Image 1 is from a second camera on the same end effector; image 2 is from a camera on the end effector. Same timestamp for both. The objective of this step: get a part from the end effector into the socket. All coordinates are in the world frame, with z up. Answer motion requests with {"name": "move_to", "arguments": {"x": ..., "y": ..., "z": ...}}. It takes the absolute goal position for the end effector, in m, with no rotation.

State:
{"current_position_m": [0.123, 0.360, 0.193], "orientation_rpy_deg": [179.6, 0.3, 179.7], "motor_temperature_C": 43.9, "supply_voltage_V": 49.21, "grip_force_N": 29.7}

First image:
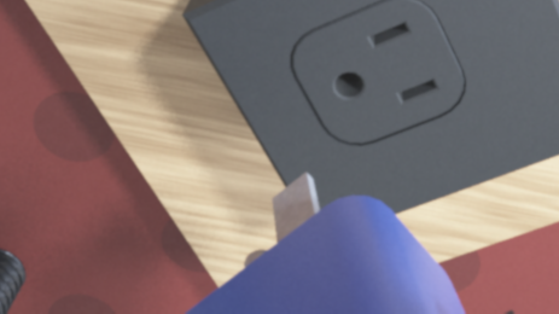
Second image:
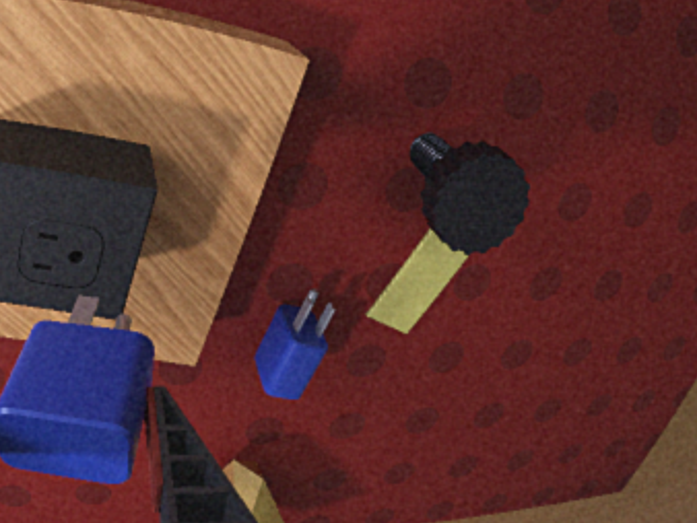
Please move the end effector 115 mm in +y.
{"name": "move_to", "arguments": {"x": 0.123, "y": 0.475, "z": 0.193}}
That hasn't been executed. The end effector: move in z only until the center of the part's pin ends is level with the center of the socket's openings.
{"name": "move_to", "arguments": {"x": 0.123, "y": 0.360, "z": 0.158}}
